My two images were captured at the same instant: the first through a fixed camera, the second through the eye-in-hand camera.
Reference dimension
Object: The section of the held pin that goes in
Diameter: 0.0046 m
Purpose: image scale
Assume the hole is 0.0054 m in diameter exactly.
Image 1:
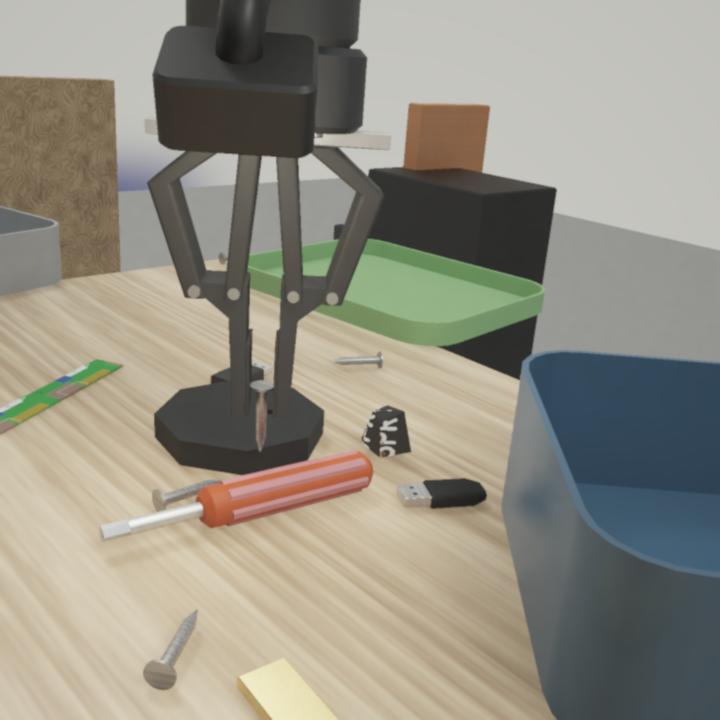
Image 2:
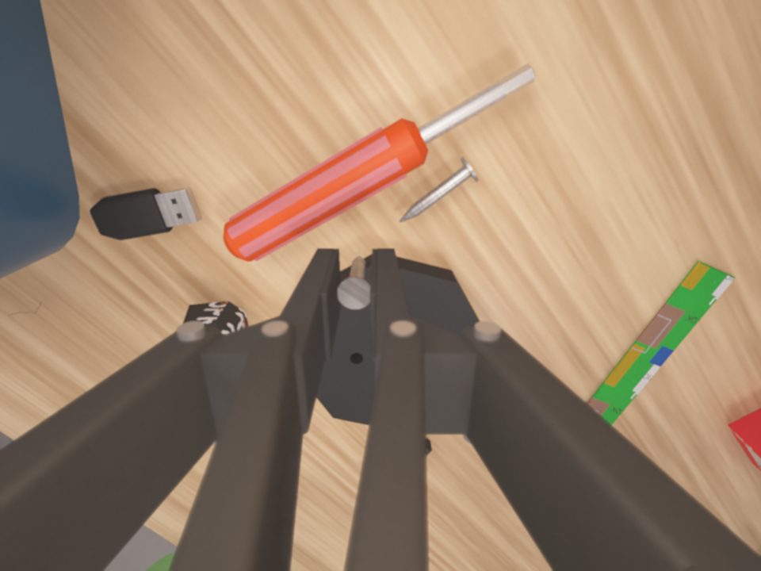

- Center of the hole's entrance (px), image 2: (356, 358)
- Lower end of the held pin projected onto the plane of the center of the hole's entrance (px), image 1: (260, 454)
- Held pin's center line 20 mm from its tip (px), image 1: (261, 408)
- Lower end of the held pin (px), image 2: (359, 256)

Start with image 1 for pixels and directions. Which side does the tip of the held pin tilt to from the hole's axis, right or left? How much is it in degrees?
0 degrees

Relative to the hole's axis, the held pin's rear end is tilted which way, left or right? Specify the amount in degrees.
0 degrees
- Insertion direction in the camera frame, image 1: [-0.07, 0.93, 0.35]
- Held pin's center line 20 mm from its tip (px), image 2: (356, 278)
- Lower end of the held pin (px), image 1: (260, 451)
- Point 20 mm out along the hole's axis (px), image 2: (353, 390)

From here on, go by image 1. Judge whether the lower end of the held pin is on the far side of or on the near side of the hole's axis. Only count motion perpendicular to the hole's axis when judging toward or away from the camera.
Near side

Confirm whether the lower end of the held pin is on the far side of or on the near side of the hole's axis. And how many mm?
Near side, 44.3 mm

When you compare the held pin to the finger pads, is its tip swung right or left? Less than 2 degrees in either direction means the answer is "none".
none
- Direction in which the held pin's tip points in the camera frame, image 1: [-0.07, 0.93, 0.35]
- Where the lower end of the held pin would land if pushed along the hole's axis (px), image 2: (360, 254)
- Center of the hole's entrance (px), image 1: (269, 411)
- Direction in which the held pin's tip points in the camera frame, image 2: [0.00, -0.41, 0.91]

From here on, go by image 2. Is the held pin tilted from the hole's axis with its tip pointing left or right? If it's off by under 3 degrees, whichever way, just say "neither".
neither
